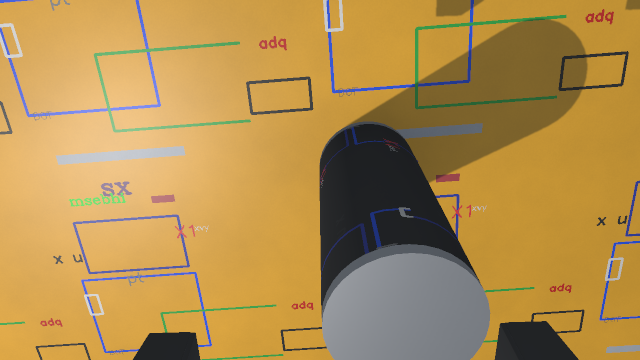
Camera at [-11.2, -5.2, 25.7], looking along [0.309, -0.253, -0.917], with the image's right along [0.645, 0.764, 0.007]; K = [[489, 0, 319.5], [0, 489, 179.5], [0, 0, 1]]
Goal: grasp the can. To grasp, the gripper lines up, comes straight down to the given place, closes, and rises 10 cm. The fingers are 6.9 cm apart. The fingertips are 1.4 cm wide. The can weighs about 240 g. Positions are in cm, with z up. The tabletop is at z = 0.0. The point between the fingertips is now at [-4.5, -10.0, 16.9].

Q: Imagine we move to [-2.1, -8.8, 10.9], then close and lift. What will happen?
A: It's held firmly, and lifts cleanly.

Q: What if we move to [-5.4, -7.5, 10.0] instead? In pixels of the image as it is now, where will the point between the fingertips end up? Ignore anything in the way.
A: [376, 156]

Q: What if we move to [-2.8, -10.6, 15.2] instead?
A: [365, 354]

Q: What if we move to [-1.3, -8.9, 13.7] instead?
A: [435, 321]

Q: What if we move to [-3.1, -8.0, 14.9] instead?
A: [435, 290]
